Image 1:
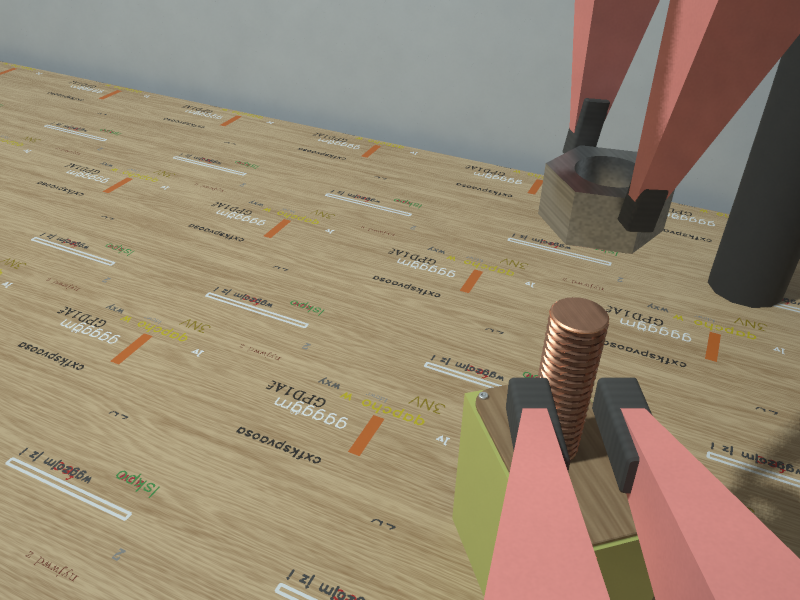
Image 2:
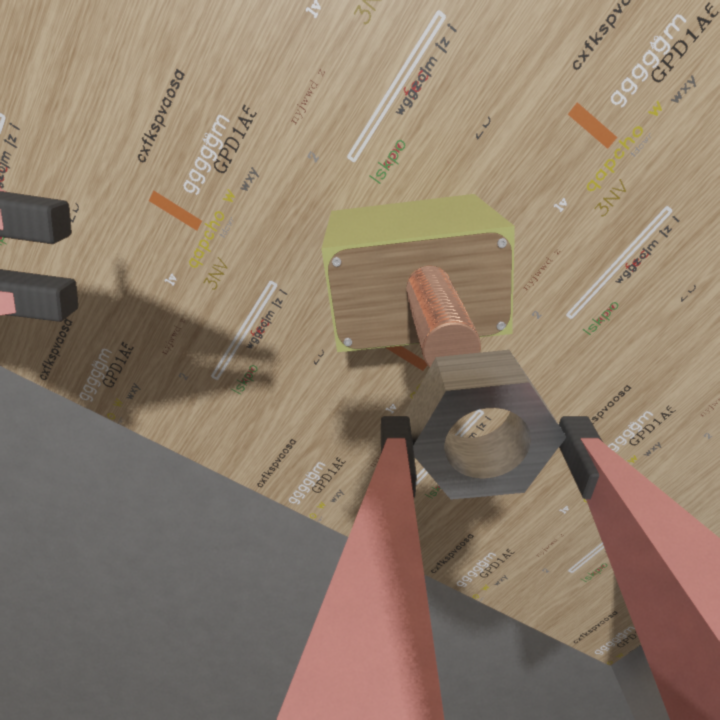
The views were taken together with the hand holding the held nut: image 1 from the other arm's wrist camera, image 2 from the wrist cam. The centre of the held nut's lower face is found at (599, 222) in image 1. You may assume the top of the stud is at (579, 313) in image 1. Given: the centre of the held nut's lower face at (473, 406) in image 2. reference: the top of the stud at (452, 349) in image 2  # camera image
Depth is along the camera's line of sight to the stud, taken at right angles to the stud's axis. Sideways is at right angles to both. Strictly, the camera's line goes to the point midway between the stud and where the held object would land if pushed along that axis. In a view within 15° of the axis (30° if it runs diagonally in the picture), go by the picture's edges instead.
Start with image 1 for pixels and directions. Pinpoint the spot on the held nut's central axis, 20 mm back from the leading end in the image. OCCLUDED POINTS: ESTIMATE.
(610, 172)

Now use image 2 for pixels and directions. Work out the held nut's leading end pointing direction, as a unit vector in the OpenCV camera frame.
[0.00, -0.45, 0.89]

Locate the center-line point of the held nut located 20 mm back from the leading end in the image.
(487, 443)

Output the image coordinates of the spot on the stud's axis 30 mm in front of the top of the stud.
(466, 388)

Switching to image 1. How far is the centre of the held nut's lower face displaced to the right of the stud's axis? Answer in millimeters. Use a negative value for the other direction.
+0.1

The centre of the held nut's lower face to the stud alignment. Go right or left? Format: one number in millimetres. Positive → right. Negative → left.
-0.1

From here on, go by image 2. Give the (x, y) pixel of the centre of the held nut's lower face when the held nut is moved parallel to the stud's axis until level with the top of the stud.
(452, 350)

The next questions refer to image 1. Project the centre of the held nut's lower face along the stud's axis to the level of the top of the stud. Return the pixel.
(580, 313)

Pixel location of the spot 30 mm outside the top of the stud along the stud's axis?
(593, 249)

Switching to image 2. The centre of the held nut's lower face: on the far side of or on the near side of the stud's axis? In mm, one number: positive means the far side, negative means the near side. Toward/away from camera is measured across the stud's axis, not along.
+0.1
